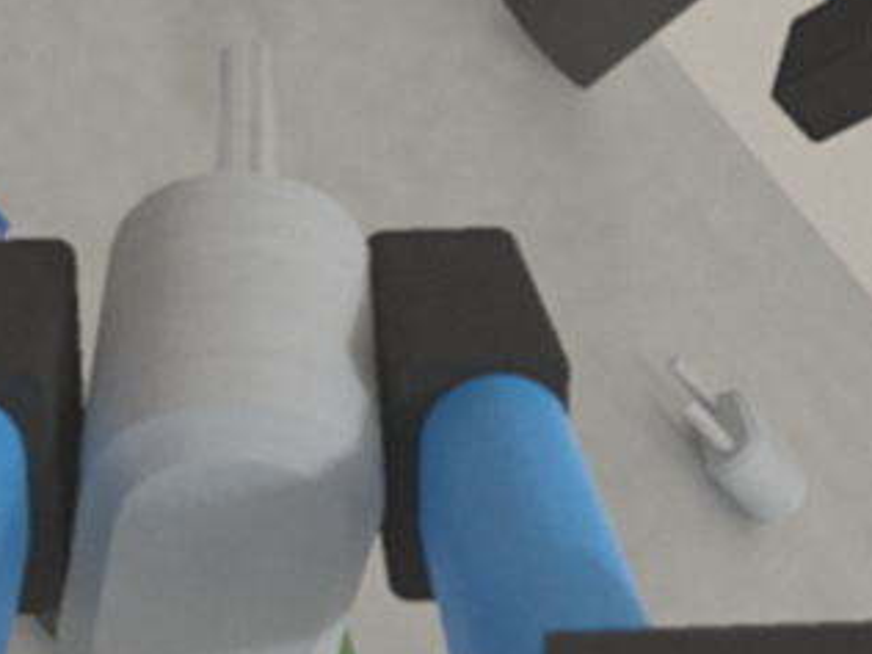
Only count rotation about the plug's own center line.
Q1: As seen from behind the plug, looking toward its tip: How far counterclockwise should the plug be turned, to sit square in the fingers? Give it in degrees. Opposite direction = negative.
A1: 10
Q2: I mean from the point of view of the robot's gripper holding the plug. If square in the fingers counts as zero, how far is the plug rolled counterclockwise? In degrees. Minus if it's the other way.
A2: -10
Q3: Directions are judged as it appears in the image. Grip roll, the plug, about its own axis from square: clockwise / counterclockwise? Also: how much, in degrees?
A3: Clockwise, 10°
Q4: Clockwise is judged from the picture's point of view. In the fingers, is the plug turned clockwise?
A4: Yes
